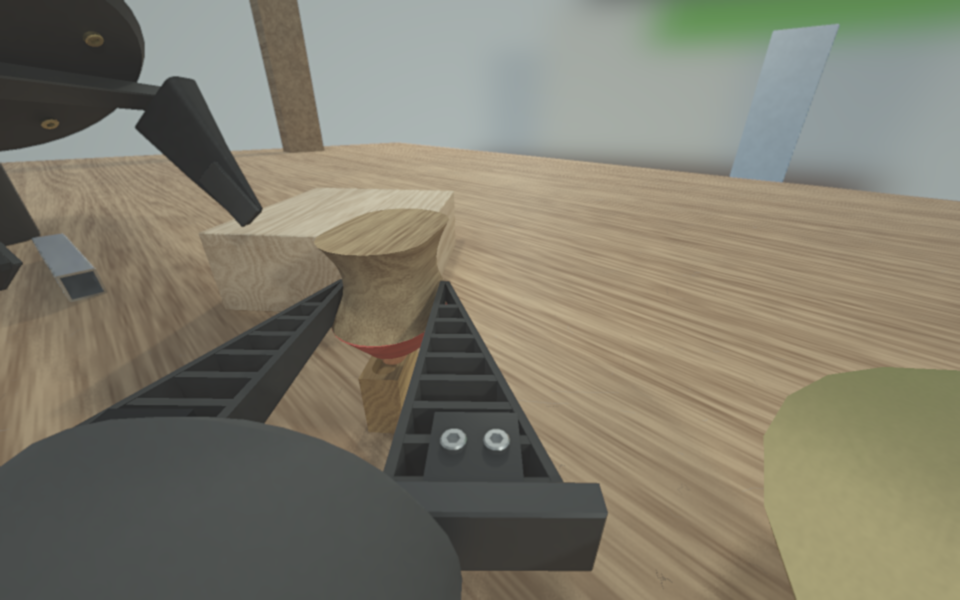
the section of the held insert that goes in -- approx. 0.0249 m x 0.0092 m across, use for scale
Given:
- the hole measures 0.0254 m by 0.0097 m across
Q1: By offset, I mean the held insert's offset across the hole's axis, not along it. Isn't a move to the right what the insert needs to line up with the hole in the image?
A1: No
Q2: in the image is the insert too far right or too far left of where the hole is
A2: too far right
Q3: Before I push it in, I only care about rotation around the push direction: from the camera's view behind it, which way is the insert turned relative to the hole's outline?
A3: Clockwise
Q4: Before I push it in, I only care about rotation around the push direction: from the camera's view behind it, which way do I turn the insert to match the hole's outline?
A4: Counterclockwise
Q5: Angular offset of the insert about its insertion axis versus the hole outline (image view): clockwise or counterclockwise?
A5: clockwise
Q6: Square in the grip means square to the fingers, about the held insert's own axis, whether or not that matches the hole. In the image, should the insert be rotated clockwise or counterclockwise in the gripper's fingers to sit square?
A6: counterclockwise
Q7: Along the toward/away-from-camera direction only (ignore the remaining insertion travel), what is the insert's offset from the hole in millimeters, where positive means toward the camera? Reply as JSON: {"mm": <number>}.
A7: {"mm": 6.2}
